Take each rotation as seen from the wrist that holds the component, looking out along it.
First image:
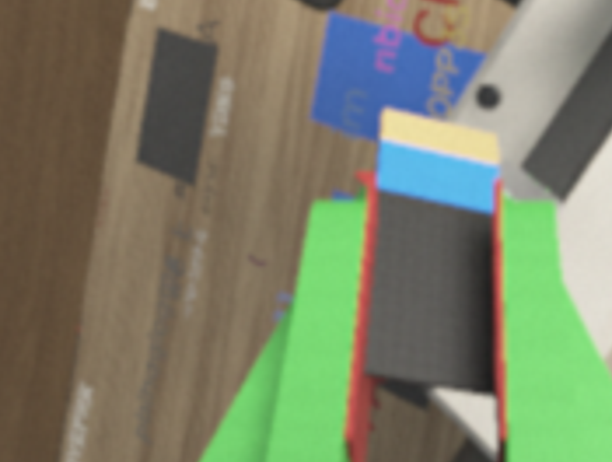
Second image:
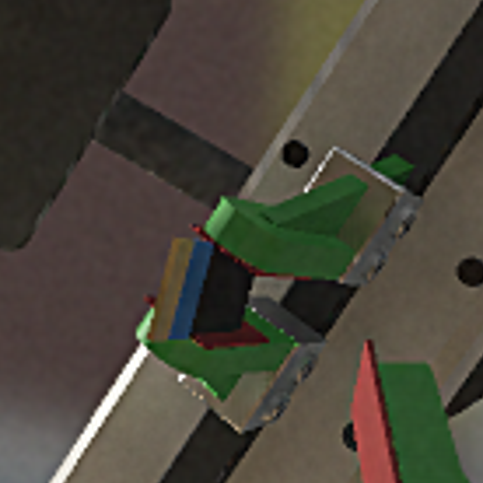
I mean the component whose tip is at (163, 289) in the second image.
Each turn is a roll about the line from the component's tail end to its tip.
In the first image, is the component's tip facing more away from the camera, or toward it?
Away

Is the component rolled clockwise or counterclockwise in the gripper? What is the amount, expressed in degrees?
Clockwise, 19 degrees
